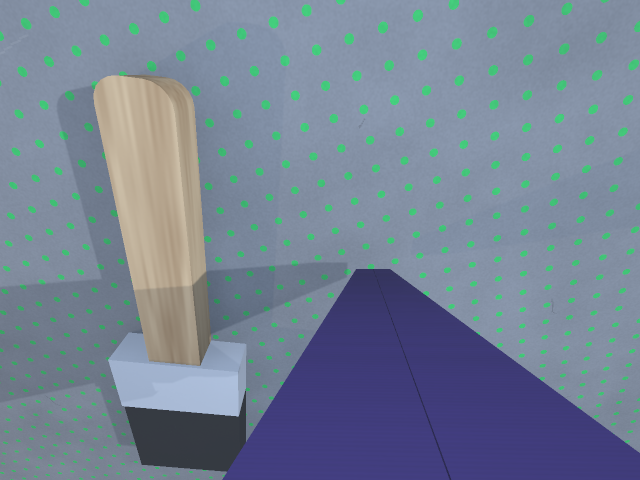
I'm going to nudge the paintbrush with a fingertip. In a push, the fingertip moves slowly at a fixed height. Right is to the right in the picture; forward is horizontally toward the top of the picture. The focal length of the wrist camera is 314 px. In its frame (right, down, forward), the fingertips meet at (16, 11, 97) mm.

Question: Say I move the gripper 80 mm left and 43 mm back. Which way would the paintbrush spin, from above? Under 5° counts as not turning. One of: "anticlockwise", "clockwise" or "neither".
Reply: anticlockwise
